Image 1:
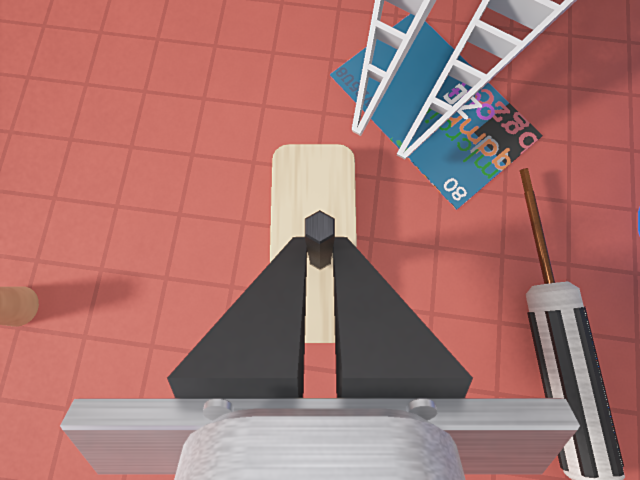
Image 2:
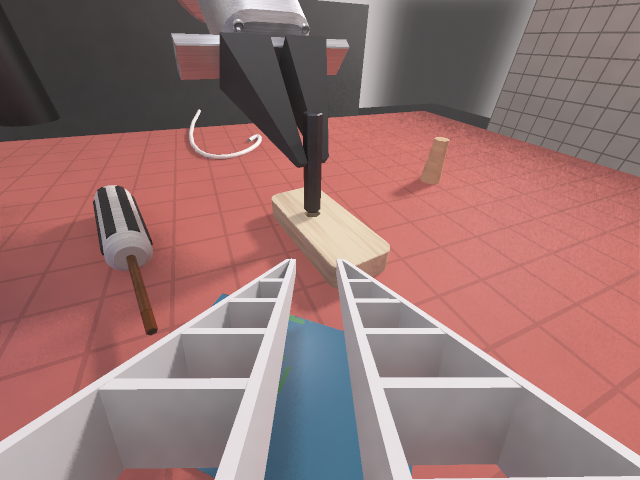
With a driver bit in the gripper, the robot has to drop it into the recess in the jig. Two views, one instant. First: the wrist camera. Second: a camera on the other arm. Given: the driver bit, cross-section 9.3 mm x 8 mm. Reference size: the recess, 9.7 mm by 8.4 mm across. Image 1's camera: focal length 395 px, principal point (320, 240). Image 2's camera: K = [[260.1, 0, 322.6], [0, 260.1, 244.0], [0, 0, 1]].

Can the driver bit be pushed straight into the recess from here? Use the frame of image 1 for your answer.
Yes. It's lined up and straight, so slide it straight in.
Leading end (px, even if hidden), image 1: (320, 257)
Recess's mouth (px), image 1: (320, 258)
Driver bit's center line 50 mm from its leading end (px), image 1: (319, 227)
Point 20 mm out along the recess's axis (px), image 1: (320, 249)
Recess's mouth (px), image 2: (312, 213)
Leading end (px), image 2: (312, 209)
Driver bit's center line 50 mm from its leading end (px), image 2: (312, 114)
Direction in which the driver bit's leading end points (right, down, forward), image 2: [-0.03, 0.79, 0.62]
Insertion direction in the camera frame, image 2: [-0.03, 0.79, 0.62]
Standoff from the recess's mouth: 2 mm
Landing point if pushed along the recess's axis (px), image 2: (312, 213)
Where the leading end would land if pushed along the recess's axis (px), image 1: (320, 258)
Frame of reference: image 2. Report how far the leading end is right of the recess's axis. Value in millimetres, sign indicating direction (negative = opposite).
0
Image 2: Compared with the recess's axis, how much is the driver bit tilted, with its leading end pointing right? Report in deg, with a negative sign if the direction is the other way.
0
